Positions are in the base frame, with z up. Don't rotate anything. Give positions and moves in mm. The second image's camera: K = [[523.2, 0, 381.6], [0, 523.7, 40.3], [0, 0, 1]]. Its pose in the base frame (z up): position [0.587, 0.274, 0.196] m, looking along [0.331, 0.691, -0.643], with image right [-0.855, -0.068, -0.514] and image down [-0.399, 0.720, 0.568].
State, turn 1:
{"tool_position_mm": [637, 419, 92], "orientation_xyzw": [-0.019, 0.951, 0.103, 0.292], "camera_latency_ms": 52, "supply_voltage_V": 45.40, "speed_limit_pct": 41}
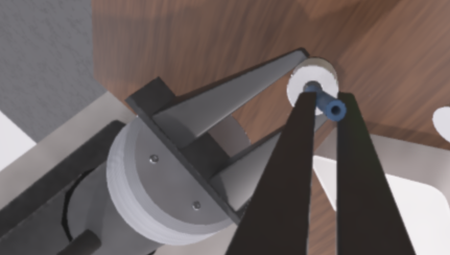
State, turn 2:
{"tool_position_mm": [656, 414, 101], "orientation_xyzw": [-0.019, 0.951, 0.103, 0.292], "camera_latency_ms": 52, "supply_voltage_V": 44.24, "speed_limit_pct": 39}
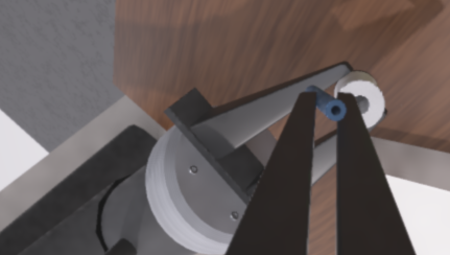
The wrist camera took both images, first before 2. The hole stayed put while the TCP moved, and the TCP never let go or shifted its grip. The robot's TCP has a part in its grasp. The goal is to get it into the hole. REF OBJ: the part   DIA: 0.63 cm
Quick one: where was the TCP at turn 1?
[637, 419, 92]

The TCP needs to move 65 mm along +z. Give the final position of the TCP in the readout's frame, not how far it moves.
[656, 414, 166]
